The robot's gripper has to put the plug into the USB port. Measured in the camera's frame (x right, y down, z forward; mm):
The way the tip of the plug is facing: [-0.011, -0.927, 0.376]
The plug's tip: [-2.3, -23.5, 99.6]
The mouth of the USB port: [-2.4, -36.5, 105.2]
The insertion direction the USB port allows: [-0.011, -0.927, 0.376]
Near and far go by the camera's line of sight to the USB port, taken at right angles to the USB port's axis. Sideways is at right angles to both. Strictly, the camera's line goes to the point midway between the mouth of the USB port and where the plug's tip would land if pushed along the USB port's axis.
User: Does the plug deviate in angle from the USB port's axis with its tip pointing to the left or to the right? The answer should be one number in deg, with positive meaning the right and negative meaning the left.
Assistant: 0

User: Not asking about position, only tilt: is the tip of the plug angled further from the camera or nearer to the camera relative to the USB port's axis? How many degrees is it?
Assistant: 0°

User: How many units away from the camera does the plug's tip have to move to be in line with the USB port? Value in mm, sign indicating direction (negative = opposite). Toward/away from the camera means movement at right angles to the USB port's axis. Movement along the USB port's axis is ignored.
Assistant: 0.3

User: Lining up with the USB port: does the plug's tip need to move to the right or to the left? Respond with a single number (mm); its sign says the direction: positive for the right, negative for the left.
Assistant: 0.1
